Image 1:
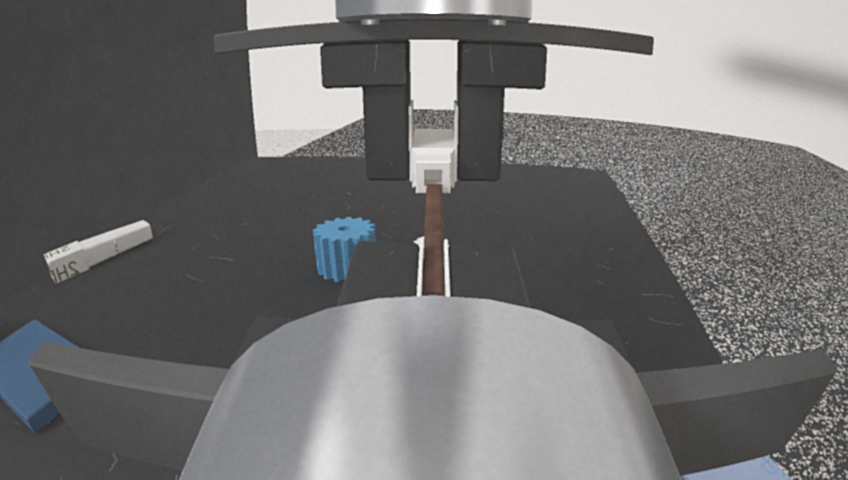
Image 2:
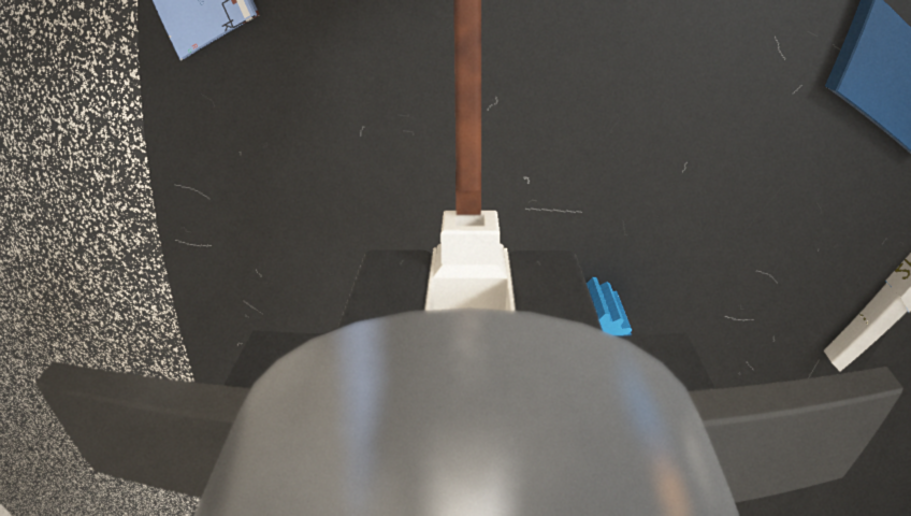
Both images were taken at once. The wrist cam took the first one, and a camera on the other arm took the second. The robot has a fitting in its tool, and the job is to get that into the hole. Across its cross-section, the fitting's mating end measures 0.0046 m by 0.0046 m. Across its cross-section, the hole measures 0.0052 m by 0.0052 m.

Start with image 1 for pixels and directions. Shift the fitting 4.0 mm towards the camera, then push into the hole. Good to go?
Yes. It's already straight, so go ahead.

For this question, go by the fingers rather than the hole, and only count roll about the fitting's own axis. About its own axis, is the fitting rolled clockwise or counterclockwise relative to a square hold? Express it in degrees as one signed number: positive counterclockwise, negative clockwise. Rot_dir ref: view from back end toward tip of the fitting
0.0
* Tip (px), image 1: (434, 190)
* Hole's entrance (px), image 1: (433, 177)
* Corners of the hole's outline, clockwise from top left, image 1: (424, 169), (442, 169), (442, 186), (424, 186)
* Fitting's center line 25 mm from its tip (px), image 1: (434, 230)
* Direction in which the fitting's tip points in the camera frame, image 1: [0.02, -0.48, 0.87]
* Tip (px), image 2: (468, 210)
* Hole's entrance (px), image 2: (470, 220)
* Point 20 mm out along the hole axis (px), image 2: (470, 109)
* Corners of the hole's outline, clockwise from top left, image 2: (456, 214), (484, 214), (485, 226), (455, 226)
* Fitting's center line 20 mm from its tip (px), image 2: (468, 104)
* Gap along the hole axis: 0.2 mm
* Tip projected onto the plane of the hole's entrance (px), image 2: (468, 211)
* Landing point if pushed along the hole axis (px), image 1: (434, 190)

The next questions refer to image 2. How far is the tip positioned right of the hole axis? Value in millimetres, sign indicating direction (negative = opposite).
-0.3
